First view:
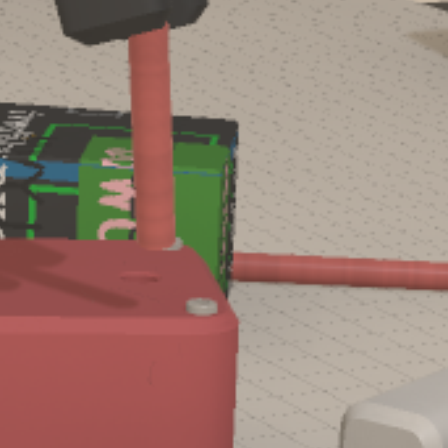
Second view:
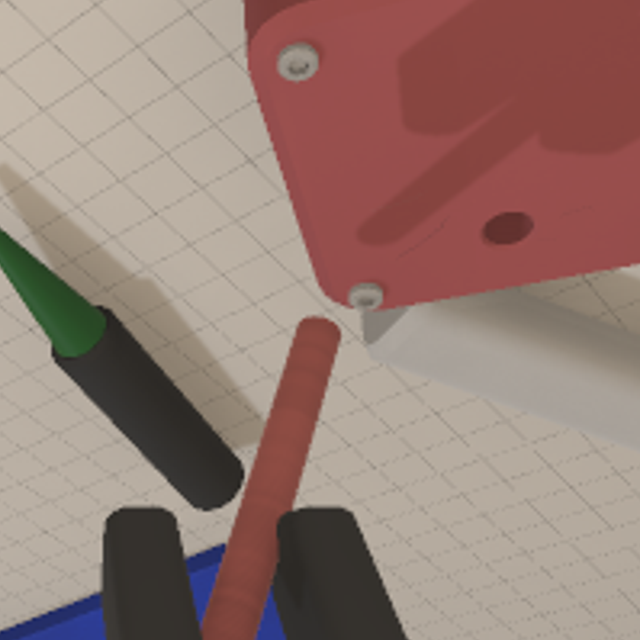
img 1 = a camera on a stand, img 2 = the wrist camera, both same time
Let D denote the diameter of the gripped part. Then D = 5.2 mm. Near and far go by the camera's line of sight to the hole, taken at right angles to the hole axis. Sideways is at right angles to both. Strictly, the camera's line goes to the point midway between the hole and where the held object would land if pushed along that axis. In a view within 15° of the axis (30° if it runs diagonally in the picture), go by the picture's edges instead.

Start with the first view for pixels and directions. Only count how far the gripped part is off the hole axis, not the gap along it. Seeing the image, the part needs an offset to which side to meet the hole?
The left
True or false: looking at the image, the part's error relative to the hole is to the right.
True
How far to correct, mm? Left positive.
2.0 mm
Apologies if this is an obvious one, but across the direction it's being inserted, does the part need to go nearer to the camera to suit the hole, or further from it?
further
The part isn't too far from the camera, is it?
No, it isn't.
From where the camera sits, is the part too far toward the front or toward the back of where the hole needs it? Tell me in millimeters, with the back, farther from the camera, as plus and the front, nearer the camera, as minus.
-22.6 mm
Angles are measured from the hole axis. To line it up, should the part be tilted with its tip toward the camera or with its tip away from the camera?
Tilt it 16° with its tip toward the camera.
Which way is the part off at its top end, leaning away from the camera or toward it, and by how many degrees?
Toward the camera, 16°
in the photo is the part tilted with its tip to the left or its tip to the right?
right
